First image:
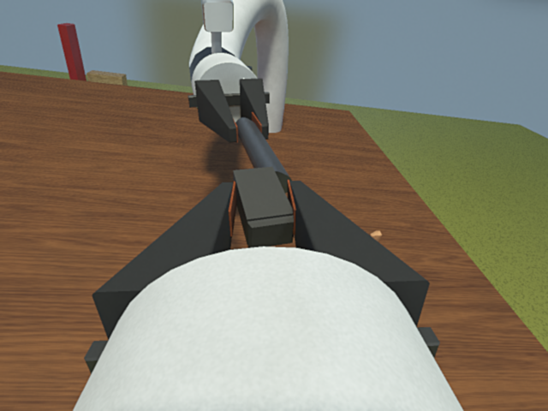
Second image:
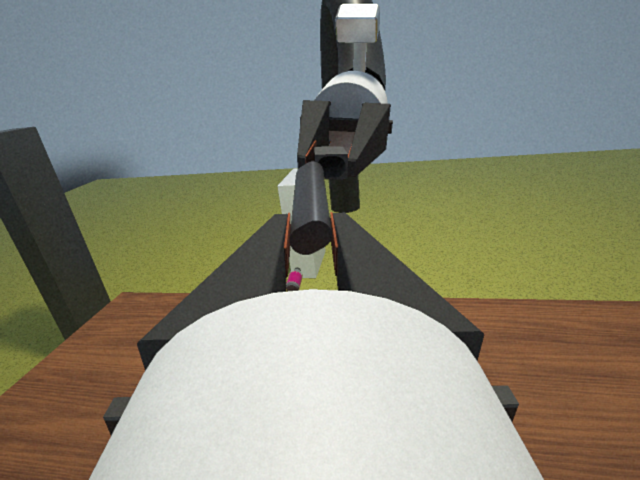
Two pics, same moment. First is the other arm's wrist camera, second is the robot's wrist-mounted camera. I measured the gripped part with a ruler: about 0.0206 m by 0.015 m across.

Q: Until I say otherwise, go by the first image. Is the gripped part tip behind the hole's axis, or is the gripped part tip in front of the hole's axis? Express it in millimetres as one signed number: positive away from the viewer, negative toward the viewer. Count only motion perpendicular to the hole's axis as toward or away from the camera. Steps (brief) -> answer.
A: Leading end at (277, 183), hole at (253, 181)
Gap along the axis ≈ 1.1 mm
Pushed straight in, it lands at (277, 184)
Its miss has a component of 12.5 px away from the viewer
Scale that way ≈ 1.29 px/mm
Offset = 12.5 / 1.29 = 9.7 mm
Answer: 9.7

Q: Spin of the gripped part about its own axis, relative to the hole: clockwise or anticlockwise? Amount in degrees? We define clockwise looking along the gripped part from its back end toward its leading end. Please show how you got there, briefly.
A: Across its leading end, its midline runs from (271, 193) to (283, 173)
Matched to the hole, that would run from (276, 193) to (277, 172)
So it's rolled about 31° anticlockwise
Answer: 31 degrees anticlockwise

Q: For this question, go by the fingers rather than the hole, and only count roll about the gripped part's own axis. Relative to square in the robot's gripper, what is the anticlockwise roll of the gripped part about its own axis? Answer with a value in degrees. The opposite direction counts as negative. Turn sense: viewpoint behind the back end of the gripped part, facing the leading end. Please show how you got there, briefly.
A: Across its leading end, its midline runs from (271, 193) to (283, 173)
Square in the fingers, that would run from (276, 193) to (277, 172)
So it's rolled about 31° anticlockwise
Answer: 31

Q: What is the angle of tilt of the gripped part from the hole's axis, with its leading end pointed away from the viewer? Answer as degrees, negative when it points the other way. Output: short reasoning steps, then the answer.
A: Leading end at (277, 183)
50 mm back along its center line: (259, 151)
If it were straight, that would be at (259, 144)
The difference has a component of 5.4 px away from the viewer
At about 1.16 px/mm, that's 5.4 / 1.16 = 4.7 mm
Its back end leans asin(4.7 / 50) = 5° that way, so its leading end points toward the viewer
Answer: -5

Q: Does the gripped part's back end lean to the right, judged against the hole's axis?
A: no

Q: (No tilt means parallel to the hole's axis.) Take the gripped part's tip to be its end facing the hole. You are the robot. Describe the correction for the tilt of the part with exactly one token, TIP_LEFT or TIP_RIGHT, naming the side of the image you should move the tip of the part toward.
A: TIP_LEFT

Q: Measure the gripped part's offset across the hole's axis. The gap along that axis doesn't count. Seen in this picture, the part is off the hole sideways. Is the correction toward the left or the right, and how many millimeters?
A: Toward the left, 13.2 mm

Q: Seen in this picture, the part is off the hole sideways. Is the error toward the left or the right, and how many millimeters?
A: Toward the right, 13.2 mm

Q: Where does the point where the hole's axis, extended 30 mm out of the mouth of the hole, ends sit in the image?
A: (244, 155)

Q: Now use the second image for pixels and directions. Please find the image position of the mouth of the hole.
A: (331, 166)

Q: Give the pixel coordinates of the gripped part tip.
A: (309, 173)

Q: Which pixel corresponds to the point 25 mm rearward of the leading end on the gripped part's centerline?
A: (309, 185)

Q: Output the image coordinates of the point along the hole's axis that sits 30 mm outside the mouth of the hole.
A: (333, 174)

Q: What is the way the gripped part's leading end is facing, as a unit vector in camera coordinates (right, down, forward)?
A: [-0.03, -0.46, 0.89]

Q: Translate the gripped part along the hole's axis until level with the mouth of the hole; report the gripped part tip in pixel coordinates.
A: (309, 173)

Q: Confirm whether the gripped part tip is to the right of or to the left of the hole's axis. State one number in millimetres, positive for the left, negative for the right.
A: 15.7

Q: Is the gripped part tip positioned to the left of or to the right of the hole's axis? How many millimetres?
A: 15.7 mm left
